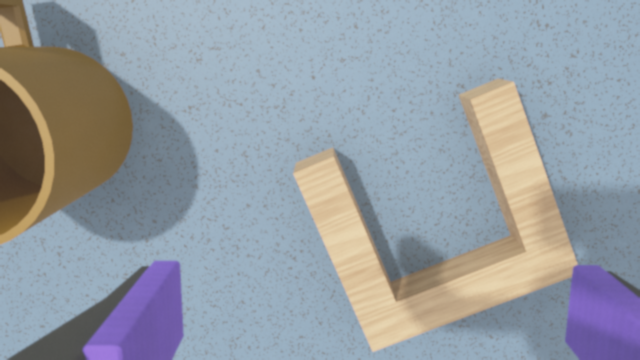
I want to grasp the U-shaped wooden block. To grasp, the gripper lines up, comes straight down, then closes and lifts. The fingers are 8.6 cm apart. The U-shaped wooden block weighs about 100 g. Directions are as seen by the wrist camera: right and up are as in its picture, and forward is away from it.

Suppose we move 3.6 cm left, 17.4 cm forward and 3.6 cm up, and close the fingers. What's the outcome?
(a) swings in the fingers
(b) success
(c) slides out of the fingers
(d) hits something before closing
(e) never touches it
c

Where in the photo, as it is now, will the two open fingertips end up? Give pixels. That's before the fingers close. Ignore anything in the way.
(192, 162) and (357, 164)
